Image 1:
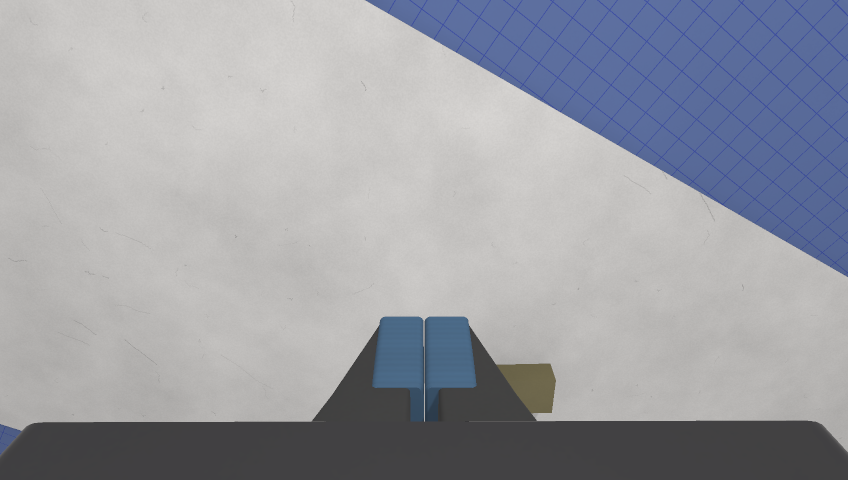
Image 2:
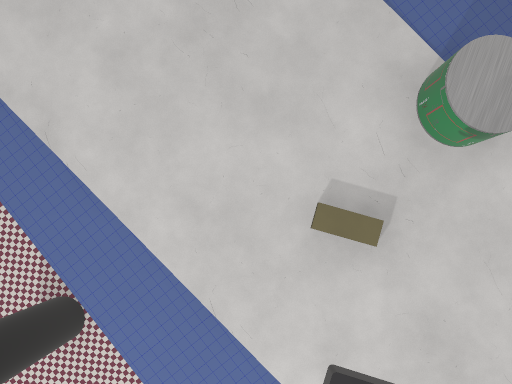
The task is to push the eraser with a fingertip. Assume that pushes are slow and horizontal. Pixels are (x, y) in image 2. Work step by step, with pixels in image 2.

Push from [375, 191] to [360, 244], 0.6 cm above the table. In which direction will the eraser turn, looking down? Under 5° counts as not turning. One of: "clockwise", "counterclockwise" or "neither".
Center of mass: [346, 224]
Looking along the push, its line passes 1.7 cm left of the center of mass.
Pushing on the left turns it clockwise.
Answer: clockwise
